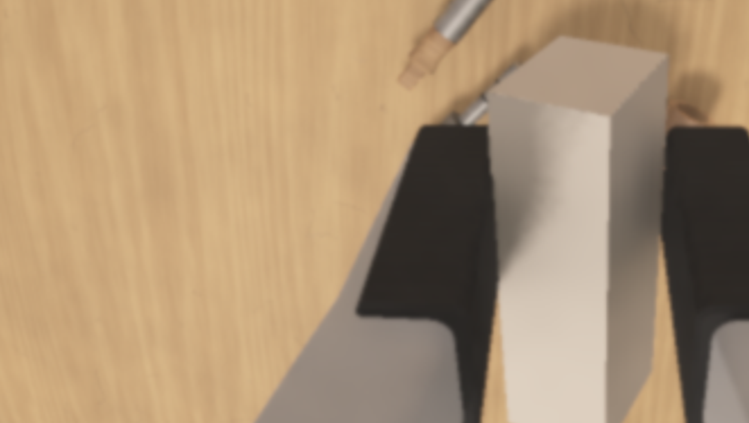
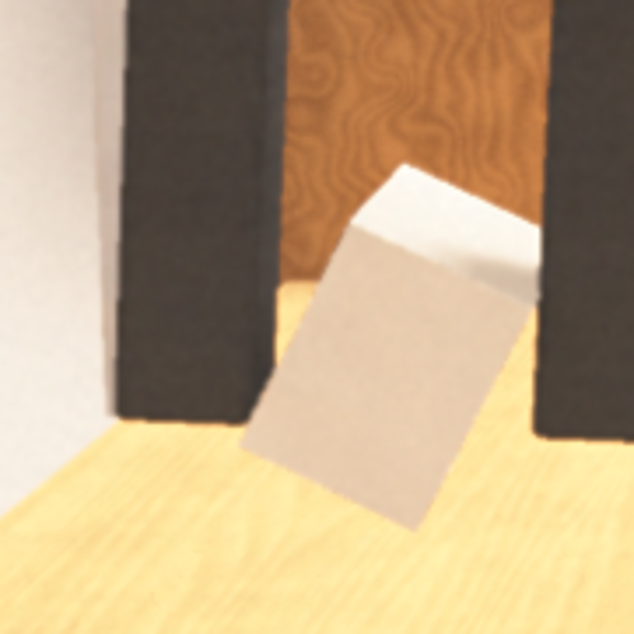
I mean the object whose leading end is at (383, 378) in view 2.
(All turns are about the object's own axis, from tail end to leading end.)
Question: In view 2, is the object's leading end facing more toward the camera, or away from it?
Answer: toward
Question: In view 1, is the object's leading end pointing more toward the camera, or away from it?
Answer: toward
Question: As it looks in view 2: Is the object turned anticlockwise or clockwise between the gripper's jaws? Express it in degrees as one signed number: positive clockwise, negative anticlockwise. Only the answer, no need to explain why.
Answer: +24
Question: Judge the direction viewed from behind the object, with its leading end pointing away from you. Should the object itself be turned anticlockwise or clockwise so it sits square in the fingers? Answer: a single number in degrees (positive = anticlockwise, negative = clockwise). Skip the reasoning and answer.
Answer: -24
